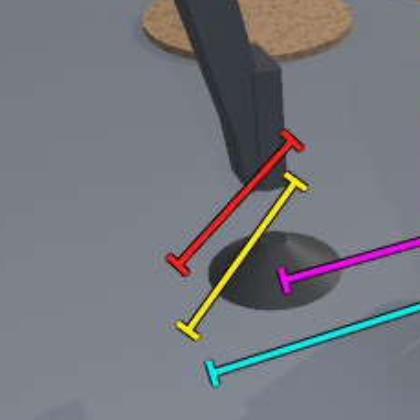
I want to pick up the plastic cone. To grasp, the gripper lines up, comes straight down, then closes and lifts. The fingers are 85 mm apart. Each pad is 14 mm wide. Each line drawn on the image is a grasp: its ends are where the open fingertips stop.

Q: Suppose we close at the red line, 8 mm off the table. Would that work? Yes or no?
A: No
